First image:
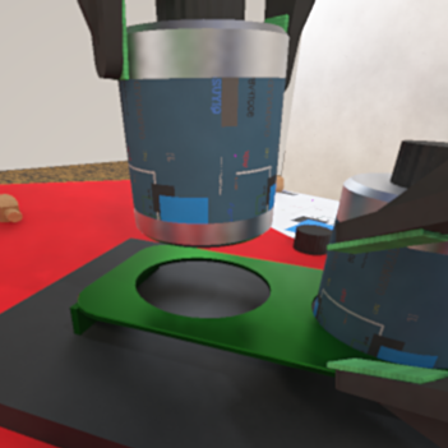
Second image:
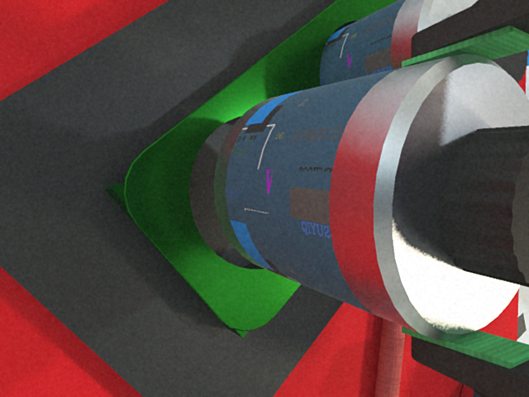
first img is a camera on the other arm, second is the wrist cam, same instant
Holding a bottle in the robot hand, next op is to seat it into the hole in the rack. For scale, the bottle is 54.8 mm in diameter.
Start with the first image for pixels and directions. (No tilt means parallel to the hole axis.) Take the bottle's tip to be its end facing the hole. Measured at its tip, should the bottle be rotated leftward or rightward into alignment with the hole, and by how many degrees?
Leftward, 4°
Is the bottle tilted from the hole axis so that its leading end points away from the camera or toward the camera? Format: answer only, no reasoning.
Away
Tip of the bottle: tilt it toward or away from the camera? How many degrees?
Toward, 2°
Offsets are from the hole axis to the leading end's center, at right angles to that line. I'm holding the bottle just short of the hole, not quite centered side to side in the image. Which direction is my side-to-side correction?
Rightward.
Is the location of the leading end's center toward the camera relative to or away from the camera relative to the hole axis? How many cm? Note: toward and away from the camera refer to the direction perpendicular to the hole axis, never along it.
Away, 0.52 cm
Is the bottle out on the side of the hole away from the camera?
Yes
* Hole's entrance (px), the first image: (203, 282)
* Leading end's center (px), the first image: (204, 223)
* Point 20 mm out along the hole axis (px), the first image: (205, 237)
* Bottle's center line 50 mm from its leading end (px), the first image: (201, 77)
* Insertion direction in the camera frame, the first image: [-0.05, 0.87, 0.49]
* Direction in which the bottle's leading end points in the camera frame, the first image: [0.01, 0.85, 0.53]
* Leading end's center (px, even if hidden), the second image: (289, 184)
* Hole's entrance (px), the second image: (262, 191)
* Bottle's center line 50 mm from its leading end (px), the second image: (427, 196)
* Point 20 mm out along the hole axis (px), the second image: (294, 191)
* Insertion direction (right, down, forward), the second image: [-0.54, 0.00, 0.84]
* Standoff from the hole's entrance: 2.40 cm
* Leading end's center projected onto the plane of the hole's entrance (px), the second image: (250, 186)
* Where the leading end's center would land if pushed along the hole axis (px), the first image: (201, 277)
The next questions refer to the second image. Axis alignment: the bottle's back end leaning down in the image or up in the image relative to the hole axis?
Down
